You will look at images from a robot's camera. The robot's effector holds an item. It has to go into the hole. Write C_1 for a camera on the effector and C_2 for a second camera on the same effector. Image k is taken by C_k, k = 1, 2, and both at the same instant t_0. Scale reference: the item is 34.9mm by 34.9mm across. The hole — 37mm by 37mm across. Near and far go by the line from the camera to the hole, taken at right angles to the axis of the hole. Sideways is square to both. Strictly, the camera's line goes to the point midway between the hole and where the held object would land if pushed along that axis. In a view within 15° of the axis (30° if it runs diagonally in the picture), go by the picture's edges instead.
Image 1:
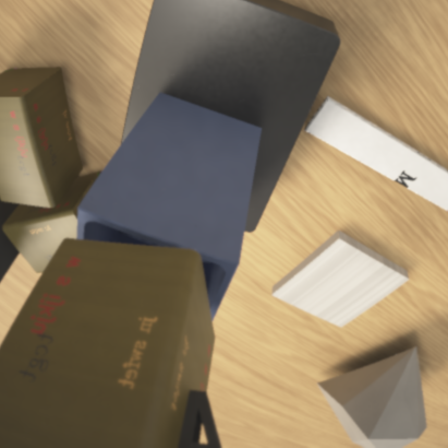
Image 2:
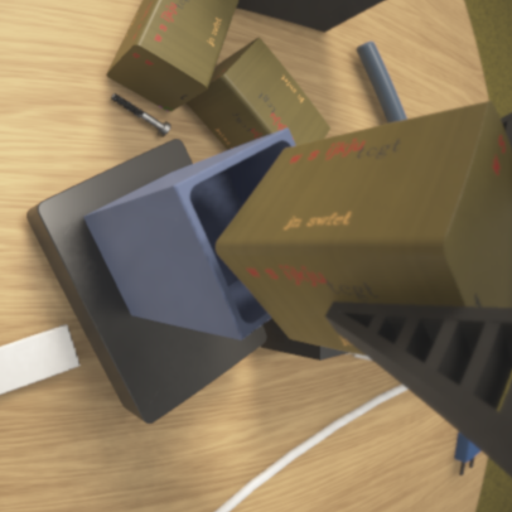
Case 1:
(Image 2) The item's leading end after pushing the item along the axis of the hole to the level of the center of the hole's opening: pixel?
[276, 245]

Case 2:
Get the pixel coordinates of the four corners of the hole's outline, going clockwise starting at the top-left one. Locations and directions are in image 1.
[84, 217], [228, 267], [196, 340], [81, 301]

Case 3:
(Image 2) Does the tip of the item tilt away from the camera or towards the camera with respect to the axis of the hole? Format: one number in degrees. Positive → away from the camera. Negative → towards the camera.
-1

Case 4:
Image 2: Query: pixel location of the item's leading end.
[293, 243]

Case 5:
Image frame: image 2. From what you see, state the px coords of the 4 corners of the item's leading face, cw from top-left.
[287, 143], [355, 240], [293, 343], [211, 247]

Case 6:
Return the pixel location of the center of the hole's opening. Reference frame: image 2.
[270, 227]

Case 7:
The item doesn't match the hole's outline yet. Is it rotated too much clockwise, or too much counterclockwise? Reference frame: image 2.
It's rotated too much counterclockwise.

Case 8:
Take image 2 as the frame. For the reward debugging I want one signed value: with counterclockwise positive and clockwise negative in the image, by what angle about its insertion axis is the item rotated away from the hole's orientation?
21°

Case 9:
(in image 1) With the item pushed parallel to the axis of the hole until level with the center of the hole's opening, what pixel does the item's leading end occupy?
[147, 277]

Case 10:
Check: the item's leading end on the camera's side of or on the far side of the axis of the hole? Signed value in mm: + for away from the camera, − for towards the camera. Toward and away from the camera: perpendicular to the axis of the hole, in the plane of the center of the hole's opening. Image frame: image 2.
1.8

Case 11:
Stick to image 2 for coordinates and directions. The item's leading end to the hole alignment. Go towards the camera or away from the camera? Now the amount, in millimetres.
Towards, 1.8 mm

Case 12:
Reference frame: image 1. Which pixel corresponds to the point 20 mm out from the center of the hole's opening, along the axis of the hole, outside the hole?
[124, 348]

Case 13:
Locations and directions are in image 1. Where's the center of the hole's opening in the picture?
[145, 287]

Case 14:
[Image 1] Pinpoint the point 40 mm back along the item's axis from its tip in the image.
[93, 440]

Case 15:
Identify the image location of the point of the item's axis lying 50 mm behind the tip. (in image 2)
[480, 242]

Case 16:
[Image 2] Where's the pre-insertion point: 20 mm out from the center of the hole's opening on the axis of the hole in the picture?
[326, 221]

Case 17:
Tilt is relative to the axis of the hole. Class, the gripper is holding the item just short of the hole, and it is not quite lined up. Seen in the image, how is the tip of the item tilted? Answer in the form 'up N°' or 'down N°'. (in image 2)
up 2°

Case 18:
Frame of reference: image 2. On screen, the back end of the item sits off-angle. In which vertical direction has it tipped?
Down

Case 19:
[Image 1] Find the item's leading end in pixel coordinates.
[140, 295]
